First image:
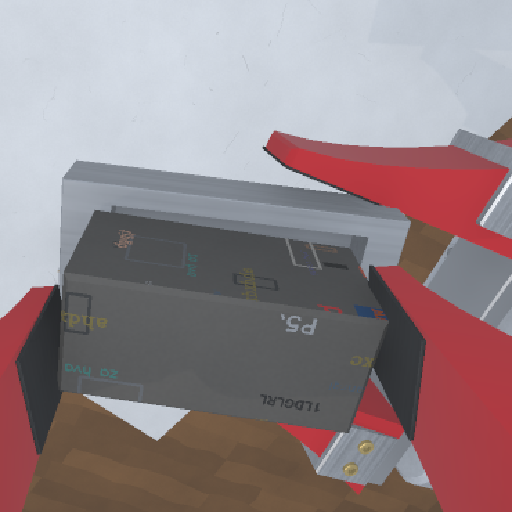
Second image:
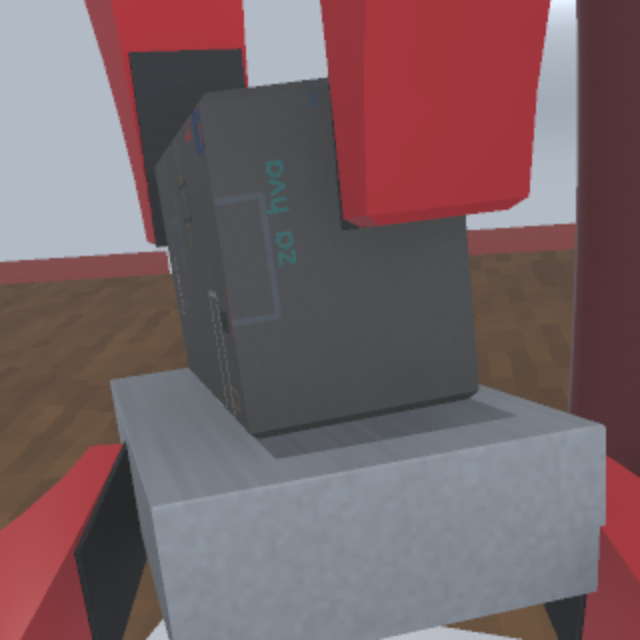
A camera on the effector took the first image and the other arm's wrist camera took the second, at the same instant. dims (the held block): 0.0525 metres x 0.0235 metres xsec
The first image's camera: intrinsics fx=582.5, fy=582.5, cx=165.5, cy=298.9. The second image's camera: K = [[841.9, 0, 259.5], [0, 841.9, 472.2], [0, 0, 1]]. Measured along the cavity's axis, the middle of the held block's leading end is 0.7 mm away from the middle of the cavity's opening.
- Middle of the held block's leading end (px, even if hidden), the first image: [213, 278]
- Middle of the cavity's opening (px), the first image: [230, 274]
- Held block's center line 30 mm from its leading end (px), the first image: [214, 356]
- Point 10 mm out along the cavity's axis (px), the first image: [233, 295]
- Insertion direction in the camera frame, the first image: [0.05, -0.45, 0.89]
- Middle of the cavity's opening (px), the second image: [320, 392]
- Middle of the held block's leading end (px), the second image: [303, 383]
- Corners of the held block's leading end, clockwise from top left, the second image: [195, 372], [330, 348], [468, 399], [258, 439]
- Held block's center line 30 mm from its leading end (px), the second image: [269, 133]
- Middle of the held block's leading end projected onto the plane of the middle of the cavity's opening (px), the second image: [303, 389]
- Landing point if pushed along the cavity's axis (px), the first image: [212, 277]
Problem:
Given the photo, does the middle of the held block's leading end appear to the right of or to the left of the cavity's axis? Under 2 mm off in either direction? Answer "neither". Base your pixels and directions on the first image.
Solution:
Left
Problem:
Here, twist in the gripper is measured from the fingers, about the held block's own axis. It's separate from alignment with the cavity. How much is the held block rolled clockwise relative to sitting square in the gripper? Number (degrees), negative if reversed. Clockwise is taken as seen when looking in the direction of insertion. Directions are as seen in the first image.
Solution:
13
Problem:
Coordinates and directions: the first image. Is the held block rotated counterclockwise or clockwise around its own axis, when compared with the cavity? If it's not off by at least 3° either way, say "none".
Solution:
none
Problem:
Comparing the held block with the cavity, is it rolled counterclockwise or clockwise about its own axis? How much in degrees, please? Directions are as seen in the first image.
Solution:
Clockwise, 1°
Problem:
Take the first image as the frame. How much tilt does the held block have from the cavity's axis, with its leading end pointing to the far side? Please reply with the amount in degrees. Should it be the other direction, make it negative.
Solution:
-1
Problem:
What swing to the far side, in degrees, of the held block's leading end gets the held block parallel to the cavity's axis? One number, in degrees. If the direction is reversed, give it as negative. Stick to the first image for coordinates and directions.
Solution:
1
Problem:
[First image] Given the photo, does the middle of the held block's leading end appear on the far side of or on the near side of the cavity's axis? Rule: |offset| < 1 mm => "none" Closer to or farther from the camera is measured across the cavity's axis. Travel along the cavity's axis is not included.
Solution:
none
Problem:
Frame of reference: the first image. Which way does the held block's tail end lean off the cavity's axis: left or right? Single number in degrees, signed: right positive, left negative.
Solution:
-1
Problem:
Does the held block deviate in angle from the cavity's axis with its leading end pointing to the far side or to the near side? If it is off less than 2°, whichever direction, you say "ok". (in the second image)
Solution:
ok
